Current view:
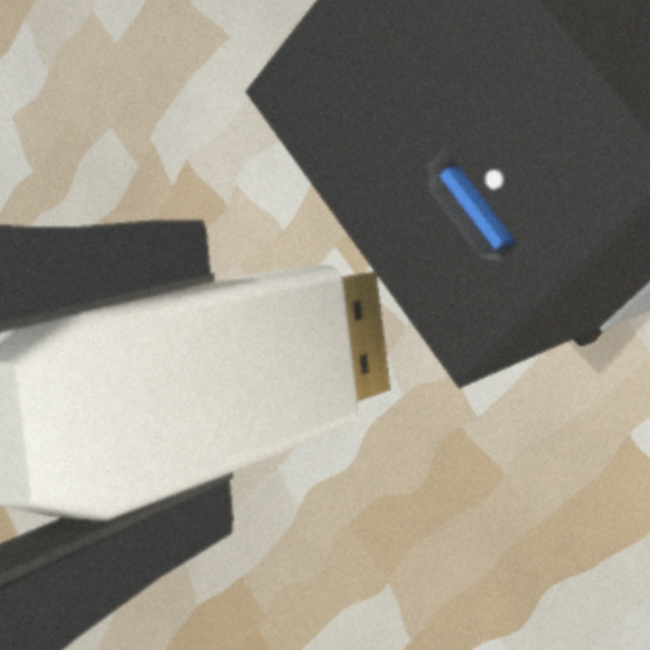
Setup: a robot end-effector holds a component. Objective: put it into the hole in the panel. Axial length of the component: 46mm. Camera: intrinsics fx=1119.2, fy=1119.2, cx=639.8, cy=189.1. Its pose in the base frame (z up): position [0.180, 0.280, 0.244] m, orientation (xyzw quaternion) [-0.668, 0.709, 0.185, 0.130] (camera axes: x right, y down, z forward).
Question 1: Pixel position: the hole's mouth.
(466, 209)
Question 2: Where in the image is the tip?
(370, 331)
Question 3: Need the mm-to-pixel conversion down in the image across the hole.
8.6
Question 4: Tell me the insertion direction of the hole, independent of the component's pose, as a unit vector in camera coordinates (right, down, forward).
[0.43, -0.09, 0.90]
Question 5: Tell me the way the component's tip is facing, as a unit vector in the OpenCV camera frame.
[0.45, -0.07, 0.89]
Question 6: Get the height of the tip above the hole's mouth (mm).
4.4 mm
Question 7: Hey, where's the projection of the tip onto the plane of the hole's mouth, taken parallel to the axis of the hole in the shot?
(393, 323)
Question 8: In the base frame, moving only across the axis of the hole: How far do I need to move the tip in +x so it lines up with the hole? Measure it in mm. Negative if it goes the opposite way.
13.7
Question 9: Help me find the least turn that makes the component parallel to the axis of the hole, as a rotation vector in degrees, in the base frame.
[1, -1, 0]
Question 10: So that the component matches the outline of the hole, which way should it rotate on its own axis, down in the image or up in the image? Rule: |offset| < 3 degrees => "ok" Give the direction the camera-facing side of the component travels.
up
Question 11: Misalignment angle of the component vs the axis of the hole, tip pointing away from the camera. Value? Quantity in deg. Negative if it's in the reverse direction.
-1
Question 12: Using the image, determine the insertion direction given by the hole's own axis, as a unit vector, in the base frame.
[0.00, 0.00, -1.00]
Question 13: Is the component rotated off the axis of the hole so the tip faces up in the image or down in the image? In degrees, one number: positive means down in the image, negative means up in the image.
1
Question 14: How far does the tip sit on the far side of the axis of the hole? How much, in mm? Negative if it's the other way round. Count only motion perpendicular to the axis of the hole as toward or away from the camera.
14.5
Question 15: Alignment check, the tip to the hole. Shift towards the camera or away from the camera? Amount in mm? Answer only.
towards, 14.5 mm
